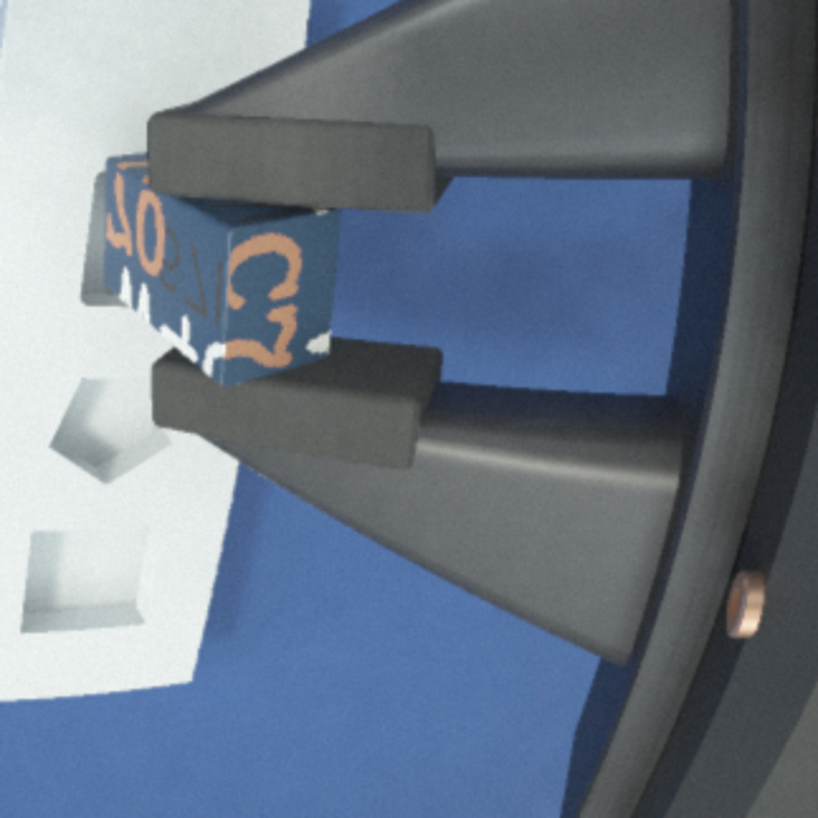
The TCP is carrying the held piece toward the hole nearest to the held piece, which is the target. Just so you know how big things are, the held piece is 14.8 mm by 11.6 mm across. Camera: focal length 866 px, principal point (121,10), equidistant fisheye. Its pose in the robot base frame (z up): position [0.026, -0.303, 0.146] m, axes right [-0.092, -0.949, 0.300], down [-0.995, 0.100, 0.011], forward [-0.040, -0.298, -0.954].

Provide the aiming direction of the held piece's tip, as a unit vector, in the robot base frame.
[0.09, 0.13, -0.99]
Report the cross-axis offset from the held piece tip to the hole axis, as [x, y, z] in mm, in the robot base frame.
[-3.6, 0.7, 0.0]
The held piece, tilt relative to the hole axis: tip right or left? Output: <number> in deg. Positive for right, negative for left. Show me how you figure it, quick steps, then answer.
Tip at (152,216)
20 mm back along its center line: (255,281)
If it were straight, that would be at (229,268)
The difference has a component of 27.8 px right
At about 10.32 px/mm, that's 27.8 / 10.32 = 2.7 mm
Its rear end leans asin(2.7 / 20) = 8° that way, so its tip points left
Final answer: -8
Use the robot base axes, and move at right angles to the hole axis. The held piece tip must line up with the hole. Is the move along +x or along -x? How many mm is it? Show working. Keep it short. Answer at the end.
Move right ≈ -0.4 mm, along [-0.10, -1.00, 0.00]
Move down in the image ≈ 3.7 mm, along [-1.00, 0.10, 0.00]
x: -0.4 × -0.1 + 3.7 × -1.0 = -3.7 mm
Final answer: -x, 3.7 mm
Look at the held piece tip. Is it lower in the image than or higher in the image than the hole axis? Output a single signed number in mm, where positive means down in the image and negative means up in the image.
-3.7
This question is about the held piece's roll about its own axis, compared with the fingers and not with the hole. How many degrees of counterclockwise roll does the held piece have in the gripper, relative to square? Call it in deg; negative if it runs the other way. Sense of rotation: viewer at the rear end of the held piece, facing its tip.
0
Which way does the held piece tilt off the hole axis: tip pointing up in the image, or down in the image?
Up
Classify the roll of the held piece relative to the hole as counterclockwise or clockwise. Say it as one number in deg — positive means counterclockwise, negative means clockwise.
9
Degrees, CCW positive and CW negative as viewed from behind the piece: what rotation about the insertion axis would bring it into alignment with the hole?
-9°
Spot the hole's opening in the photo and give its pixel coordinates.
(140,241)
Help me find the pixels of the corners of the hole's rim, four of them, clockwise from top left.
(95,169), (200,177), (182,307), (78,305)
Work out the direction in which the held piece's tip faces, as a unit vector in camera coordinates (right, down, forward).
[-0.42, -0.09, 0.90]
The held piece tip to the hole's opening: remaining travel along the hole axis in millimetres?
3.0 mm
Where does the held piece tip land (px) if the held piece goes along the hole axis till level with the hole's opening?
(143,210)
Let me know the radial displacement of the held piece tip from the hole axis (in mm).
3.7 mm
